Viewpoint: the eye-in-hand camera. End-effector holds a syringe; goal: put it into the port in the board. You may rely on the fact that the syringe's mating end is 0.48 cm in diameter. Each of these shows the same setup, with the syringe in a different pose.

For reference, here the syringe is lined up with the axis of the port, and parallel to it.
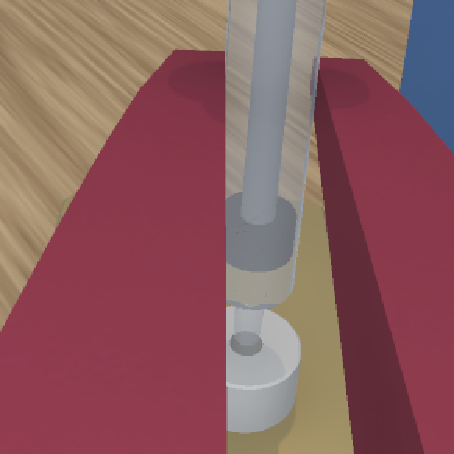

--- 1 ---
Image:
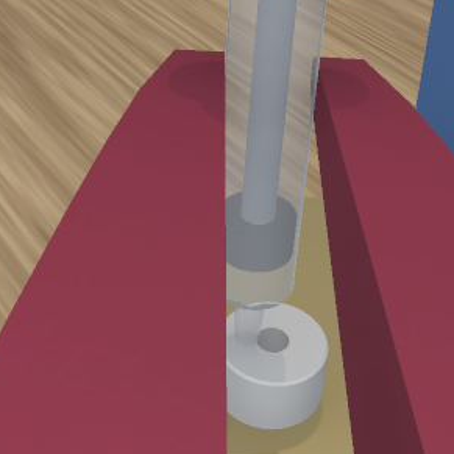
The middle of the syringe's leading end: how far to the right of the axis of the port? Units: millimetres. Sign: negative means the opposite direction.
-4.2

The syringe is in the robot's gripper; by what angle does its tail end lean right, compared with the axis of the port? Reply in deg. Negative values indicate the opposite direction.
0

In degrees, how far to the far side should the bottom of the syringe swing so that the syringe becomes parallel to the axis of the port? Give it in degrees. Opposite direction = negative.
0
